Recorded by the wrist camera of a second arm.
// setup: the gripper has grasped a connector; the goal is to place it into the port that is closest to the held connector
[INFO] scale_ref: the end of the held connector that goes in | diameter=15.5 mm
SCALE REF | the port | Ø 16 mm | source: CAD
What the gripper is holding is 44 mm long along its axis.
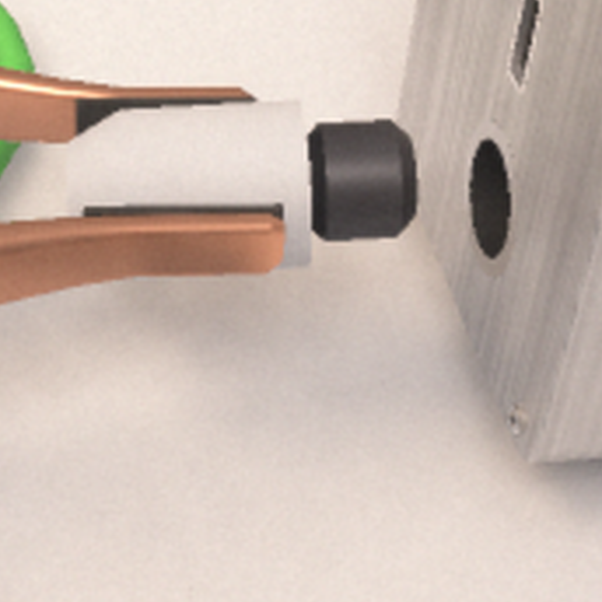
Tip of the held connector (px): (410, 177)
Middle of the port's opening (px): (489, 198)
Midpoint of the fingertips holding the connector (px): (267, 175)
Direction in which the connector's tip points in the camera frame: [1.00, -0.06, 0.03]
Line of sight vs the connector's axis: 81°
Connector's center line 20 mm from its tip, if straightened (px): (259, 183)
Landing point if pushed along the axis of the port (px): (495, 173)

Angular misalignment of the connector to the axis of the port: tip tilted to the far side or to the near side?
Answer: Near side

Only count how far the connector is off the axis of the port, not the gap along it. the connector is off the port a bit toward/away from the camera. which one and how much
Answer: toward, 2.8 mm

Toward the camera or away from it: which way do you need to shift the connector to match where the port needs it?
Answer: Away
